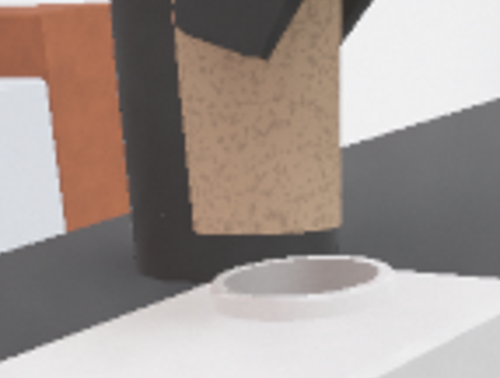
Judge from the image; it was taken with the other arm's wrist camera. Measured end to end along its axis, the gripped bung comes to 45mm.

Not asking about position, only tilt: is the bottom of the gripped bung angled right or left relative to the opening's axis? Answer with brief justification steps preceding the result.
Bottom at [267, 227]
20 mm back along its center line: [261, 90]
If it were straight, that would be at [256, 91]
The difference has a component of 4.8 px right
At about 6.81 px/mm, that's 4.8 / 6.81 = 0.7 mm
Its back end leans asin(0.7 / 20) = 2° that way, so its bottom points left
Answer: Left
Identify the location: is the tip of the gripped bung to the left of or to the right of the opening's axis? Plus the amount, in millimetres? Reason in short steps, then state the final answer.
Bottom at [267, 227], opening at [301, 276]
Gap along the axis ≈ 9.3 mm
Pushed straight in, it lands at [272, 287]
Its miss has a component of 29.9 px left
Scale that way ≈ 6.45 px/mm
Offset = 29.9 / 6.45 = 4.6 mm
Answer: 4.6 mm left
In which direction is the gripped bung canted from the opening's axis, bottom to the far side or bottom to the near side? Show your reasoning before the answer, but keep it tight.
If it were straight, the gripped bung would be seen about 79° from end-on
It's seen about 85° from end-on
Its back end leans 85 - 79 = 6° to the far side, so its bottom points to the near side
Answer: Near side
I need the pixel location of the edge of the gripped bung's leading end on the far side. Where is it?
[267, 221]
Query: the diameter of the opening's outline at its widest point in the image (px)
157
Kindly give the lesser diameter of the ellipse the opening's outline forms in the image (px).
36
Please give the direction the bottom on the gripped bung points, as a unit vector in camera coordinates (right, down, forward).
[0.04, 0.96, 0.27]
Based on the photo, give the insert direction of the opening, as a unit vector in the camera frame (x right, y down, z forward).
[0.07, 0.92, 0.37]
